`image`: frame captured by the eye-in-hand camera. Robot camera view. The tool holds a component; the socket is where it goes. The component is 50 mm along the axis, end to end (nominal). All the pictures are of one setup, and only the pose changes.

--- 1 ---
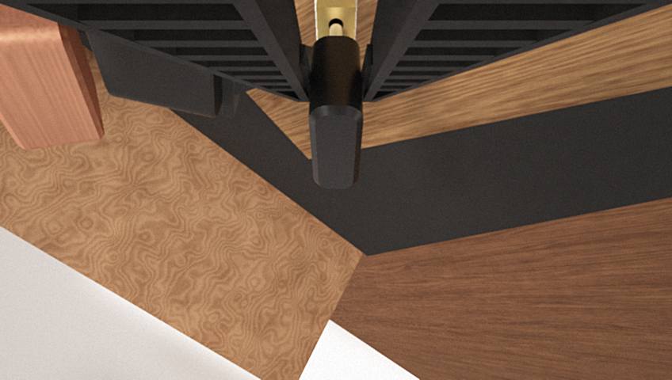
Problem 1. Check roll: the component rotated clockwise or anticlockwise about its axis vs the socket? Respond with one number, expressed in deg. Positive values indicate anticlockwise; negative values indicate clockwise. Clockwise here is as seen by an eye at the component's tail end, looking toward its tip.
0
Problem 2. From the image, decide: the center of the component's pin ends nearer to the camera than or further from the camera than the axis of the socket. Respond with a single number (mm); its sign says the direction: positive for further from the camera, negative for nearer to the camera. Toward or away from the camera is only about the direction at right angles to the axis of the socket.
0
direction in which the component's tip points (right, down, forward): [0.00, -0.85, 0.53]
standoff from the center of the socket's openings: 2 mm

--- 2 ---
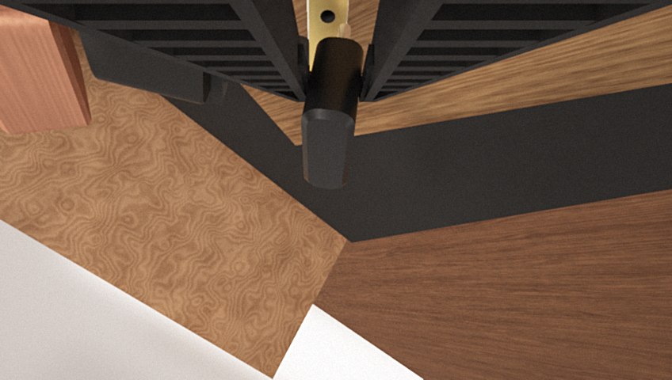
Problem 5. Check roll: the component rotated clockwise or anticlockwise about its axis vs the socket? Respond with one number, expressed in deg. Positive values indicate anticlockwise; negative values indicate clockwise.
0
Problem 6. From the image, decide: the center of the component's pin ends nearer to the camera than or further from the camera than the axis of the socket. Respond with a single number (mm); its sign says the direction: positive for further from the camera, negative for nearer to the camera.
1
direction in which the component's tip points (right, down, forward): [0.12, -0.86, 0.50]
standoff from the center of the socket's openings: 5 mm

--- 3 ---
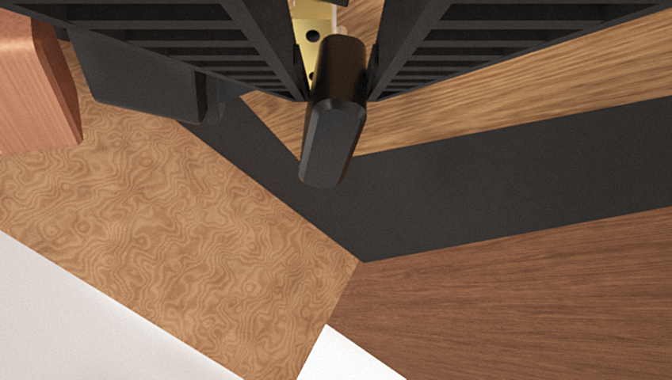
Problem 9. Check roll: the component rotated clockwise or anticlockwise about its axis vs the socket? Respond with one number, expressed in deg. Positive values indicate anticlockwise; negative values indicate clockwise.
-12
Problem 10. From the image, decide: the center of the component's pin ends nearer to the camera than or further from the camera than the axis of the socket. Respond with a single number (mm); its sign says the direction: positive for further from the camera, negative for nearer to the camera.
-4
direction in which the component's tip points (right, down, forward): [0.04, -0.82, 0.57]
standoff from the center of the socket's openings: 1 mm
